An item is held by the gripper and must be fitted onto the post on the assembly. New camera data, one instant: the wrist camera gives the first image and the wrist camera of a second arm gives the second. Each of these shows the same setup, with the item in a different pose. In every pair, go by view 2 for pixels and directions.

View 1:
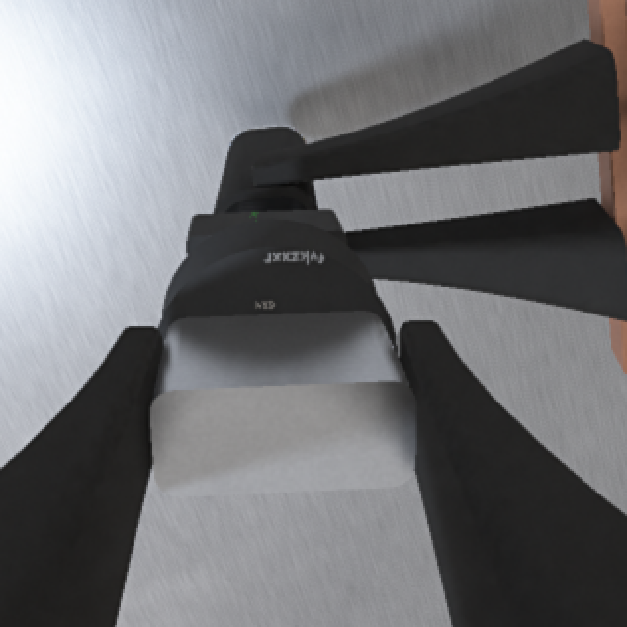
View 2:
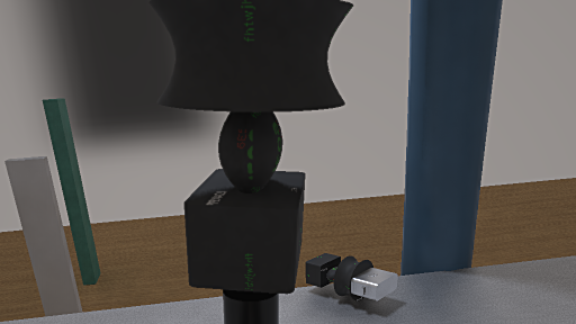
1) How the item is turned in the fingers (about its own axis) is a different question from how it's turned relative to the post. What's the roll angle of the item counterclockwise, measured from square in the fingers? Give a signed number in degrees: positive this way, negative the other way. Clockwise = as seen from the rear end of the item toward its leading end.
0

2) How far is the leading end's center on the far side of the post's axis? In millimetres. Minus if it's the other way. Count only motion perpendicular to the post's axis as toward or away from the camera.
-0.1

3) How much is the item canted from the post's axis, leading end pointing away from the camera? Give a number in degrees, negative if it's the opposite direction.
3

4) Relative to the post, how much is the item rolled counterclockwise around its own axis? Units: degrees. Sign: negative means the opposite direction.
-5

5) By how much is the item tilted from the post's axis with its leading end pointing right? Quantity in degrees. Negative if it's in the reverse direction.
-1
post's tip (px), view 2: (252, 281)
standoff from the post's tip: 5.5 mm

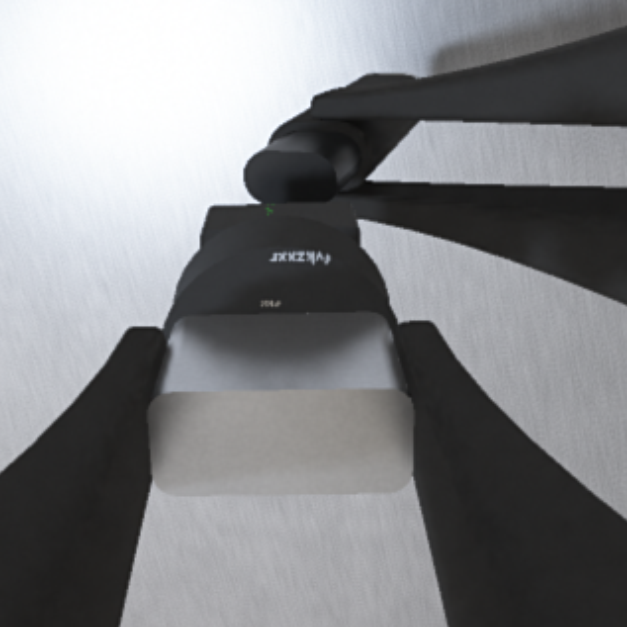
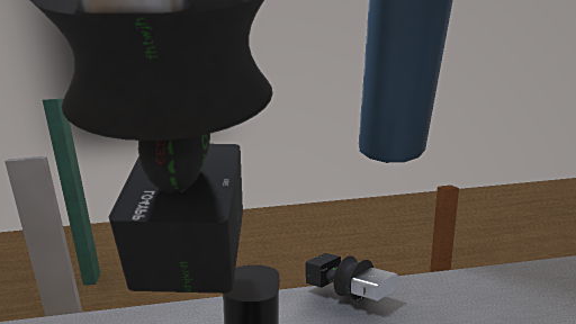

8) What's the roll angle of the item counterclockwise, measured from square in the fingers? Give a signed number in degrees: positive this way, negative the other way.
0

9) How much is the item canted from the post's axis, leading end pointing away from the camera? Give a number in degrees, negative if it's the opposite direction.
19

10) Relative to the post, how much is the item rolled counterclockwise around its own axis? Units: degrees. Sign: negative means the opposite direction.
0

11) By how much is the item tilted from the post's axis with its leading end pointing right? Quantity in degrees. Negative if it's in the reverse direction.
2
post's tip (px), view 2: (252, 281)
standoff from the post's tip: 9.5 mm

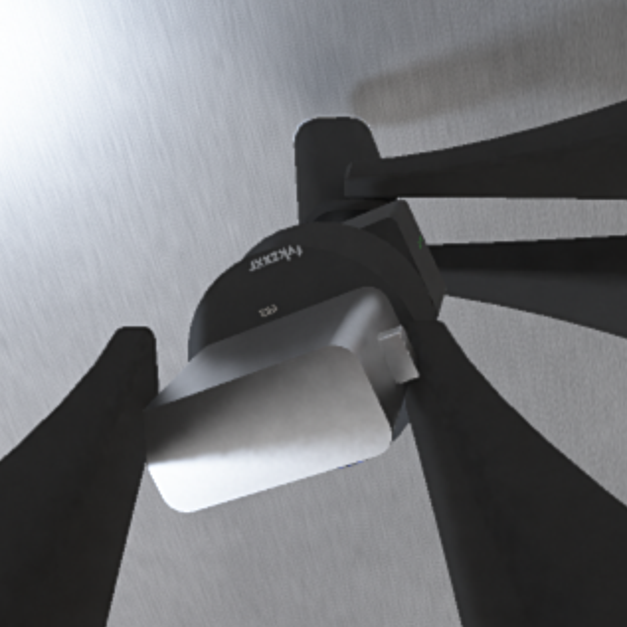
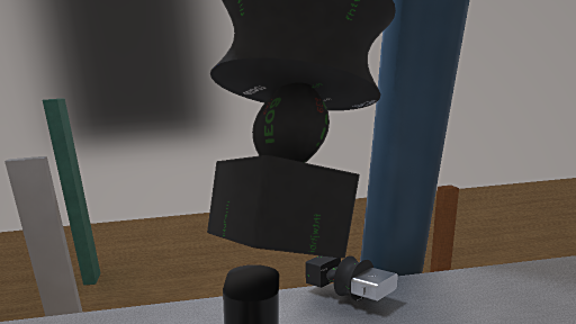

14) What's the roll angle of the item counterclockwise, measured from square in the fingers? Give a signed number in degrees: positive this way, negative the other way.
24

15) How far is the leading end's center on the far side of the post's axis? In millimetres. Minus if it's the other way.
1.1

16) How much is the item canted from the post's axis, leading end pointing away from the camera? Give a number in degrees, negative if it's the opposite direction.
-15

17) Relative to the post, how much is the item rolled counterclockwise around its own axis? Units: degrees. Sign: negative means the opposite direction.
26

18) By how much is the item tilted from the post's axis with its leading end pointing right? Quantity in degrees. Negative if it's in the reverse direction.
-9
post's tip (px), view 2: (252, 281)
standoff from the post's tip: 9.4 mm
